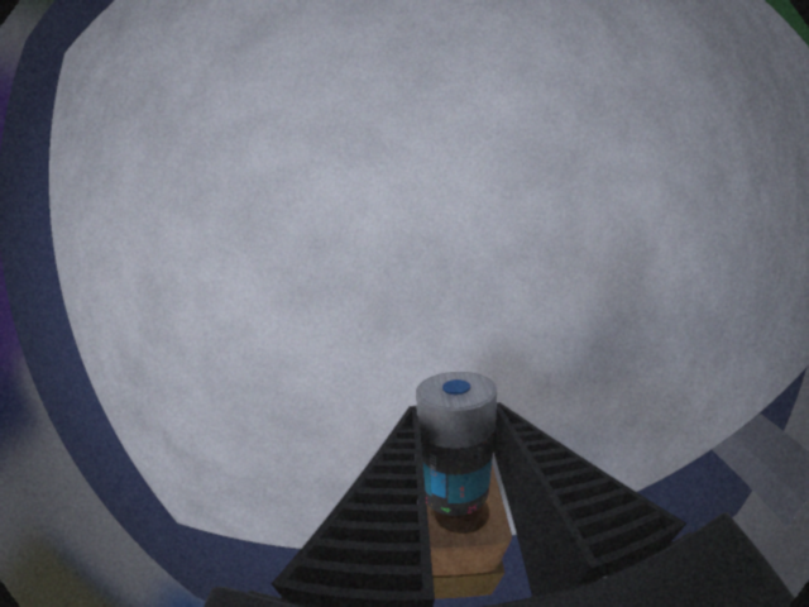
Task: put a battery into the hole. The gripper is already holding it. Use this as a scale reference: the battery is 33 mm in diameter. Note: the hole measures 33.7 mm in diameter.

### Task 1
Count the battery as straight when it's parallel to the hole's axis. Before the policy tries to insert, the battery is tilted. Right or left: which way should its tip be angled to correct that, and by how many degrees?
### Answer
Left, 5.9 degrees
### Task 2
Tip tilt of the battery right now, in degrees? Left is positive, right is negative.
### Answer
-5.9°
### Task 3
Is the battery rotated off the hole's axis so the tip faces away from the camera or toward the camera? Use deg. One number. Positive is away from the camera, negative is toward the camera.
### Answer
-0.8
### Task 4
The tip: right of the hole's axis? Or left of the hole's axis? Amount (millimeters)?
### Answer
5.4 mm left
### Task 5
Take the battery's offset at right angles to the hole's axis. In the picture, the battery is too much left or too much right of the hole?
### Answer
Too much left
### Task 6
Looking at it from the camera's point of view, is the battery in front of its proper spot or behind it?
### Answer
front
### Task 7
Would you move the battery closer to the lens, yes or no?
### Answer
No
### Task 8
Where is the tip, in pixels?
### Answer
(456, 491)
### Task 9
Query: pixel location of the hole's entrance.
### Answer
(462, 509)
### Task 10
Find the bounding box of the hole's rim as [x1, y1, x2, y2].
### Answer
[434, 489, 490, 531]
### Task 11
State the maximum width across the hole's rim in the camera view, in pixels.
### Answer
57
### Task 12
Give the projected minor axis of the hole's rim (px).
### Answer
42
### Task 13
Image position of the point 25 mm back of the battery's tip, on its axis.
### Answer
(456, 455)
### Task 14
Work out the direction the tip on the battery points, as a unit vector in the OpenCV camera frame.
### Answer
[0.08, 0.98, 0.21]
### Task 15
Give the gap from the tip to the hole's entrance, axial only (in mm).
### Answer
30.2
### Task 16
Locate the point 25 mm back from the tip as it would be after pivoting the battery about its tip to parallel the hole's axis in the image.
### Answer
(462, 456)
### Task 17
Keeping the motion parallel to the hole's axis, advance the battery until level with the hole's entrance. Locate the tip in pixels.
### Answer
(449, 523)
